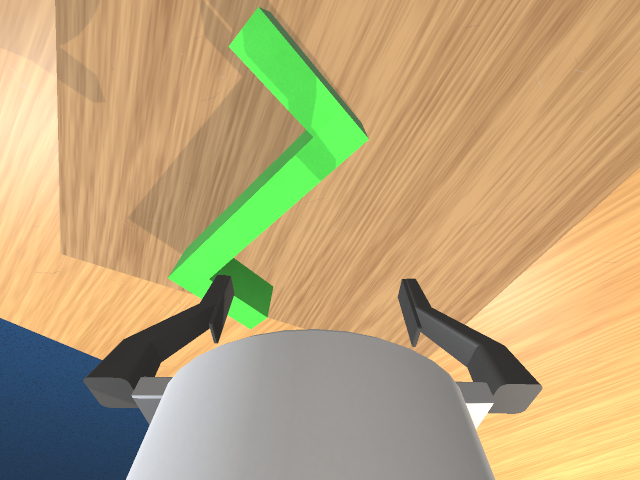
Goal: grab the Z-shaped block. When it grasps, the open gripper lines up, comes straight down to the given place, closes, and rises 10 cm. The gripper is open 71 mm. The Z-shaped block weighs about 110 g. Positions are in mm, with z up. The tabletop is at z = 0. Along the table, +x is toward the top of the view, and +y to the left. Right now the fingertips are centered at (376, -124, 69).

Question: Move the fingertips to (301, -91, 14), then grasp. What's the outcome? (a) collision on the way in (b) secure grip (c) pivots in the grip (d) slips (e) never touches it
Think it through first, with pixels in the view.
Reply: Open fingertips: (222, 309) and (321, 310)
Their height above the table: 14 mm
Way in: clear.
The fingers overlap it by 16 mm from their tips.
They meet a corner or a slope.
That's too steep for friction to hold.
Answer: d

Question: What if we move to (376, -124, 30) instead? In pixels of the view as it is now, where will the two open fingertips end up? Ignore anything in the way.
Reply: (250, 234) and (383, 236)

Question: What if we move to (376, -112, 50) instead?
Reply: (217, 257) and (366, 260)

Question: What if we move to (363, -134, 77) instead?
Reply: (255, 319) and (420, 322)

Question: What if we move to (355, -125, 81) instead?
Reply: (236, 339) and (400, 342)

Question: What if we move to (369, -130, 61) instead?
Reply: (252, 284) and (406, 287)

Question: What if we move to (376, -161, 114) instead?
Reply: (317, 386) and (550, 390)

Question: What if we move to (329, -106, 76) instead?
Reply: (208, 364) and (351, 366)

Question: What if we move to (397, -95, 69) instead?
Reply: (148, 244) and (331, 248)
